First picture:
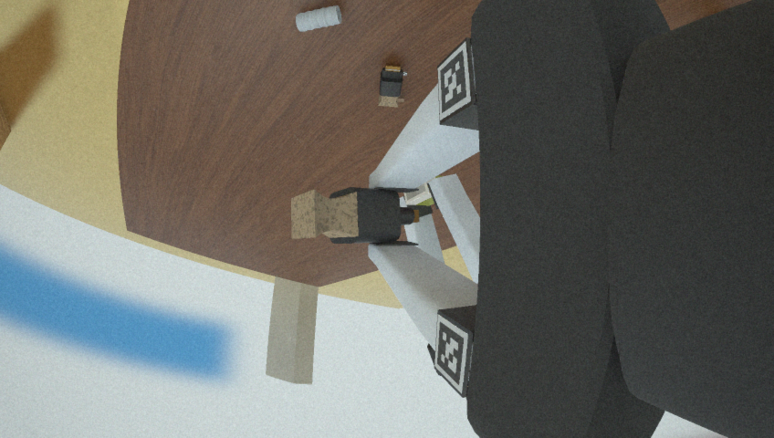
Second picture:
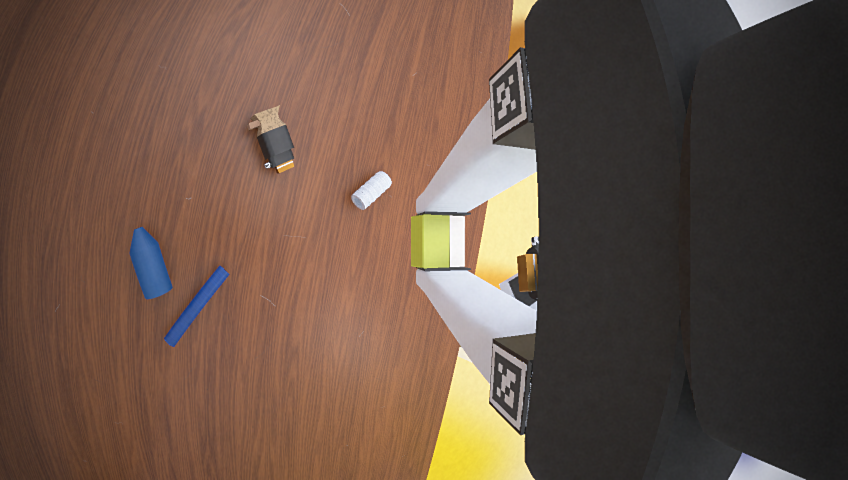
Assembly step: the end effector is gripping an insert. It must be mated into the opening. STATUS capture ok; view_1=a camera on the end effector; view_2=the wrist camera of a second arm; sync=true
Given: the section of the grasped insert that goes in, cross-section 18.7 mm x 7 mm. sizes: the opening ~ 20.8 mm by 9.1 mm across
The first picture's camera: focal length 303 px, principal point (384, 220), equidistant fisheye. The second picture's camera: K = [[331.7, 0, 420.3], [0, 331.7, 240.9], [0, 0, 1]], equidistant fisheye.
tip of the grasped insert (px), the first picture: (408, 217)
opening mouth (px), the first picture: (415, 189)
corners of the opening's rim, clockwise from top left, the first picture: (405, 188), (423, 178), (425, 190), (407, 200)
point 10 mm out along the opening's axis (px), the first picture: (403, 188)
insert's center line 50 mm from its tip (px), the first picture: (332, 216)
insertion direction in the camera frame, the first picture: [0.83, 0.00, 0.56]
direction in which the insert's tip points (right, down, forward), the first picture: [0.79, 0.00, 0.61]
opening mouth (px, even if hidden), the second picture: (457, 241)
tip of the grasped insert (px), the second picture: (522, 273)
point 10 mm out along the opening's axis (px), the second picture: (472, 241)
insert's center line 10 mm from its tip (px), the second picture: (535, 273)
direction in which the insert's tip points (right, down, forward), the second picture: [-0.89, -0.06, -0.45]
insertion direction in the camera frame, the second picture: [-0.89, 0.00, -0.46]
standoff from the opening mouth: 23.6 mm
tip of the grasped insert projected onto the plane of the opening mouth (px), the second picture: (486, 276)
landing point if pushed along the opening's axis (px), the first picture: (437, 217)

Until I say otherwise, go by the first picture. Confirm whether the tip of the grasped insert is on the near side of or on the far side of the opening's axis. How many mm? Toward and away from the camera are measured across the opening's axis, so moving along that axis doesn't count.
near side, 23.5 mm

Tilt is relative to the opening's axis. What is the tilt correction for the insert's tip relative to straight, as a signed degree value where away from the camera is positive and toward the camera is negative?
-3°

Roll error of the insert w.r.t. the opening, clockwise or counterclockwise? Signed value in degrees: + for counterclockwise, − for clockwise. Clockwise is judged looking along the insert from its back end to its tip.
-11

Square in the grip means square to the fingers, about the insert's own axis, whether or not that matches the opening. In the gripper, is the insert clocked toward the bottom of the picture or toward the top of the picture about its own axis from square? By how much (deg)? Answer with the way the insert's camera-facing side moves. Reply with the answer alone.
up, 5°

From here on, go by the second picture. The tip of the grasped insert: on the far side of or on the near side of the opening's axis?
near side

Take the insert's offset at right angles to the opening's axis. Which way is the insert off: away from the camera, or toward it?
toward
